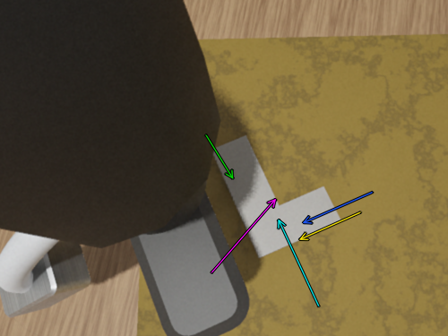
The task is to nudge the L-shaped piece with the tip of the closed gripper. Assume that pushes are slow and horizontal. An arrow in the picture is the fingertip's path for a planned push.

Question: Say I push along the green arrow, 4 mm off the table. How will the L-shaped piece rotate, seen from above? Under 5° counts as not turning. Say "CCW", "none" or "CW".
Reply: CCW
